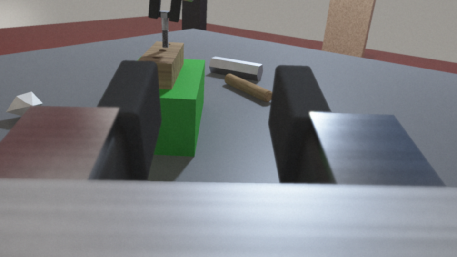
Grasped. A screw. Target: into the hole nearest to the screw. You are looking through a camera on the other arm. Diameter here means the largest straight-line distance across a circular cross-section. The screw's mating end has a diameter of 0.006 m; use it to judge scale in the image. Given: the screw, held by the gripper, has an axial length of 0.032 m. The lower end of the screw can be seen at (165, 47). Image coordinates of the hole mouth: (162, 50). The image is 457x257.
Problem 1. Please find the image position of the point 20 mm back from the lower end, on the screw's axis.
(165, 25)

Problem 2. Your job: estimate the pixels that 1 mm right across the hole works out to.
1.1

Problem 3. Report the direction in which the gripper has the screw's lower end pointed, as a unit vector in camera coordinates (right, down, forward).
[-0.06, 0.90, 0.42]

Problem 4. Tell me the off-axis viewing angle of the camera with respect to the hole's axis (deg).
78

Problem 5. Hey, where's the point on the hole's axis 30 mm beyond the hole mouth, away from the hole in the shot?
(161, 16)

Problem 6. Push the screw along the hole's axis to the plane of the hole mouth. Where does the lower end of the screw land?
(165, 50)

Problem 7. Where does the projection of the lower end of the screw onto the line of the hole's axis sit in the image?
(162, 47)

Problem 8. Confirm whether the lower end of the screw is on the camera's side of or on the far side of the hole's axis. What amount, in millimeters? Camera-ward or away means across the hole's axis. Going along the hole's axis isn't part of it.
Can't tell exactly from this view: probably between 5.0 mm to the camera's side and 14.0 mm to the far side. A closer look or another angle would help.

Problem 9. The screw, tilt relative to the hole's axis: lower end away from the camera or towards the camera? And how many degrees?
Can't tell exactly from this view: somewhere between 12° towards and 20° away. A closer look or another angle would help.
